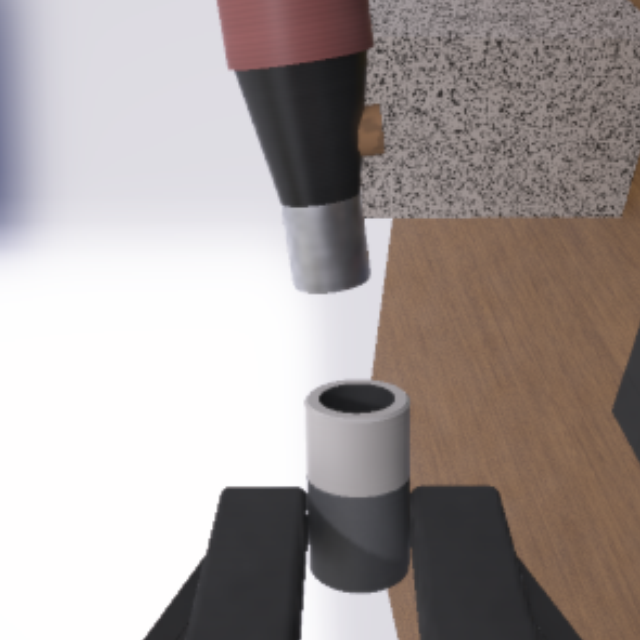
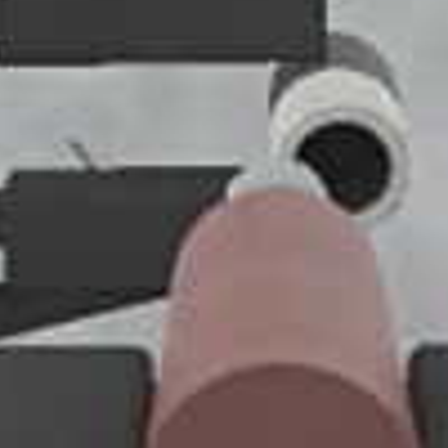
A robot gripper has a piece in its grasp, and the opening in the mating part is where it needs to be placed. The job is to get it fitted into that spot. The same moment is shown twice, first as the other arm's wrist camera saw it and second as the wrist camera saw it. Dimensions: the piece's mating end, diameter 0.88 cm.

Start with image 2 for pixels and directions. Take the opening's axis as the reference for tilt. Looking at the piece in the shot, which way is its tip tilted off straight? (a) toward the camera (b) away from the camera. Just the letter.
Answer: b
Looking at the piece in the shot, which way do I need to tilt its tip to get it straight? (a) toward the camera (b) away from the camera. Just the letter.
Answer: a
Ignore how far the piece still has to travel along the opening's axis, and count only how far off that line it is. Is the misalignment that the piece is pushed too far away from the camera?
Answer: No
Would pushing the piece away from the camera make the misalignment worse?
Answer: No
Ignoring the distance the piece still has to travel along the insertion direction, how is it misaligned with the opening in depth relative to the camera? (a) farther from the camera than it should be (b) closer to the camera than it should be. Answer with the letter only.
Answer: b
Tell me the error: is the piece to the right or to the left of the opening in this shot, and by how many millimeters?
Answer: To the left, 6.0 millimeters
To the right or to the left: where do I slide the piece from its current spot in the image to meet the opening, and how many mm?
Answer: To the right, 6.0 mm
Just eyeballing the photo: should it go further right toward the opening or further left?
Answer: It should go further right.
